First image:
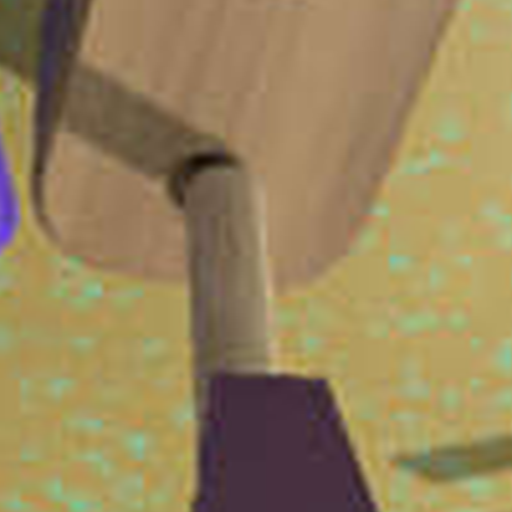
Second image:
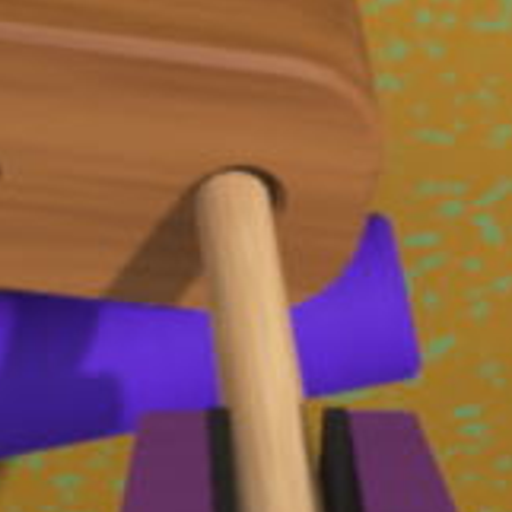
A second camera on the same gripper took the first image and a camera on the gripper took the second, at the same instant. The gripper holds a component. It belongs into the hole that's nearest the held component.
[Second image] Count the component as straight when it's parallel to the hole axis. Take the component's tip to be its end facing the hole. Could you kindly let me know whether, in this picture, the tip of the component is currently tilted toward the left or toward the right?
The tip is tilted toward the left.

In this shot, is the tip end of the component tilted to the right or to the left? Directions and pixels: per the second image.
It's tilted to the left.

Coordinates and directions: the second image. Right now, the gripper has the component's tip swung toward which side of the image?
Left

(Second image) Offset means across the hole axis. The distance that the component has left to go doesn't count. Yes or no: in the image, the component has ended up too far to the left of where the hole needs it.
Yes

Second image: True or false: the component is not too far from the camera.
True

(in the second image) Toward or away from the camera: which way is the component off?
Toward the camera

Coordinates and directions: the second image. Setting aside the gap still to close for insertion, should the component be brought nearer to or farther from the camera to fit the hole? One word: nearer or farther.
farther
